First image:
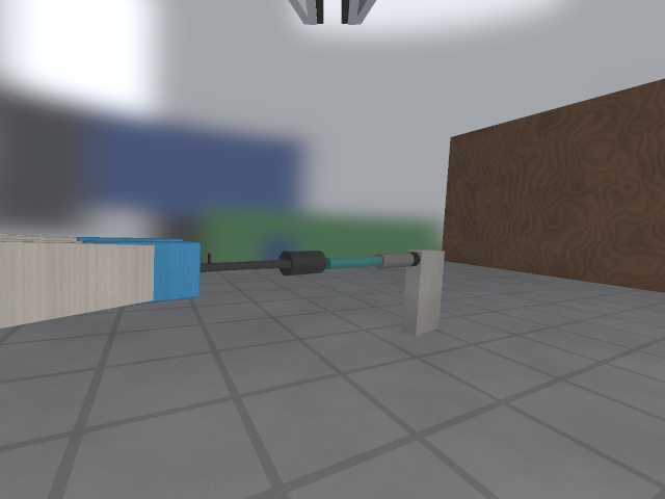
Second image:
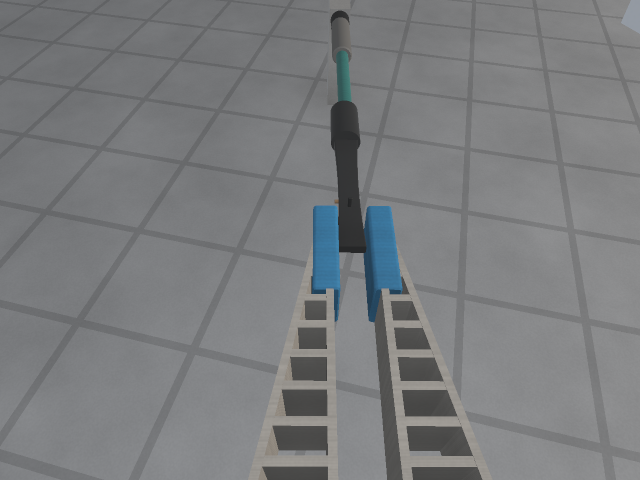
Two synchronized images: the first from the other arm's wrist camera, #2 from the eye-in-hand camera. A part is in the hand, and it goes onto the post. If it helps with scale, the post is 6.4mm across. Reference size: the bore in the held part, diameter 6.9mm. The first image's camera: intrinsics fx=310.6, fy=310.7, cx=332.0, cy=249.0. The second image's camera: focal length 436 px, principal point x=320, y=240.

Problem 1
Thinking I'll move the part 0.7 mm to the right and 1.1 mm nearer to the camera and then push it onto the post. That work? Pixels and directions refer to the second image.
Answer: Not yet. That move goes the wrong way. Move the part 0.7 mm to the right and 1.1 mm further from the camera. Then guide it straight on.
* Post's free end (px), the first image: x=326, y=263
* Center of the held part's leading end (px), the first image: x=319, y=261
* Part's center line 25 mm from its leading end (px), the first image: x=280, y=263
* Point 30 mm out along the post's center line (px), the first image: x=281, y=266
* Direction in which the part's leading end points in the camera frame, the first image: [0.72, -0.01, 0.69]
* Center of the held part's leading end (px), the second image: x=343, y=112
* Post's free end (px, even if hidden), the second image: x=345, y=107
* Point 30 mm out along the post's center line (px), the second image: x=347, y=149
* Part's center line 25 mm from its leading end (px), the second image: x=345, y=147
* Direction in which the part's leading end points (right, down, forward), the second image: [0.00, -0.77, 0.63]
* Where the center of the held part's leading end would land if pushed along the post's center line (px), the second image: x=343, y=105
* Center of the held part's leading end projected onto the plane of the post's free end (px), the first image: x=326, y=261
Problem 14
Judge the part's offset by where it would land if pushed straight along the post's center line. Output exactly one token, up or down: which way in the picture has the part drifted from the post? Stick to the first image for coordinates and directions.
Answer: up
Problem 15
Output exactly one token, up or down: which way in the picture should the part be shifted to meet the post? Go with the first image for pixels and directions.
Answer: down
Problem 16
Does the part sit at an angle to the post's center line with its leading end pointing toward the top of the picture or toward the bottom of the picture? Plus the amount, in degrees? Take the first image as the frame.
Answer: 0°
